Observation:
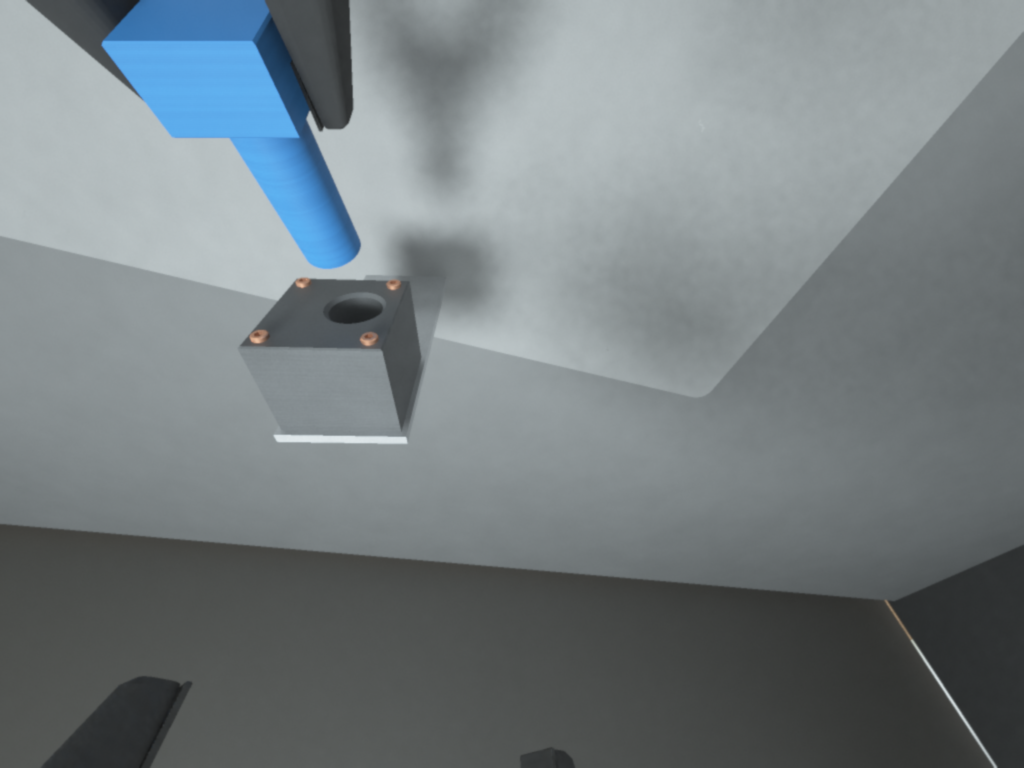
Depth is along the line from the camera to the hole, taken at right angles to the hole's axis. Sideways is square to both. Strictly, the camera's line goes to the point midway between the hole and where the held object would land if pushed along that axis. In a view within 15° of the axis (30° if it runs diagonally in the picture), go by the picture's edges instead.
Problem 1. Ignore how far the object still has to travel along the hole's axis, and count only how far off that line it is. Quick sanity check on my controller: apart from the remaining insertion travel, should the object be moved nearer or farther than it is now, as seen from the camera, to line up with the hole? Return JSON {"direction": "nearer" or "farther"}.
{"direction": "nearer"}
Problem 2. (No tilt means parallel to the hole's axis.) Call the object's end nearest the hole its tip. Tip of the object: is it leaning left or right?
Right.
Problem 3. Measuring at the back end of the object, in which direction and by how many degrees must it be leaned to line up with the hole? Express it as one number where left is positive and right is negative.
-10°
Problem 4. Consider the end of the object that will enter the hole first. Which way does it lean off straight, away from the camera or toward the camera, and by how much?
Away from the camera, 19°
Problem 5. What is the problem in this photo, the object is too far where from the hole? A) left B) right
A
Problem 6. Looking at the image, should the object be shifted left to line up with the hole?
No
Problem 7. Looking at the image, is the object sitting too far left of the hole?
Yes
